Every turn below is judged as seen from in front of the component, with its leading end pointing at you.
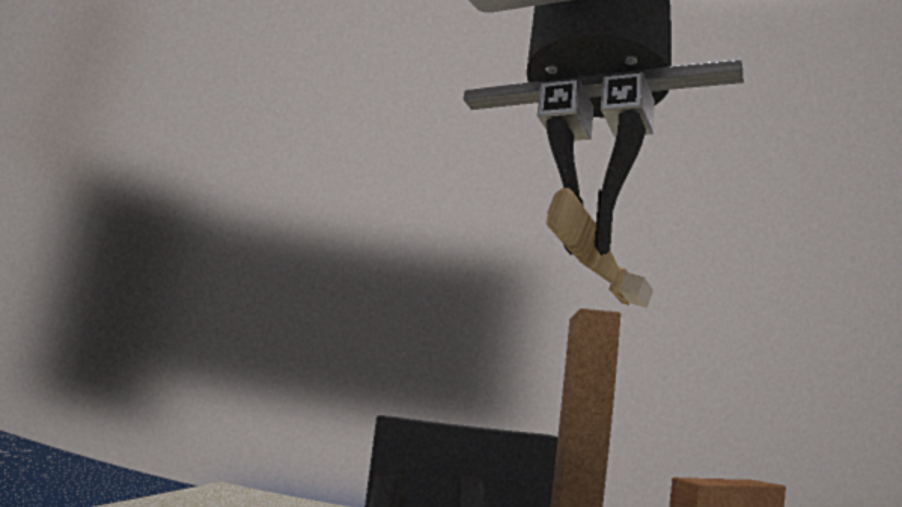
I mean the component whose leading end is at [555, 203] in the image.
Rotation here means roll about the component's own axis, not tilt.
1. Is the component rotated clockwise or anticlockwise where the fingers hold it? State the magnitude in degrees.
Clockwise, 17°
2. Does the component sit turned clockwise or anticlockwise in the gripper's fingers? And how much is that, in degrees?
Clockwise, 17°
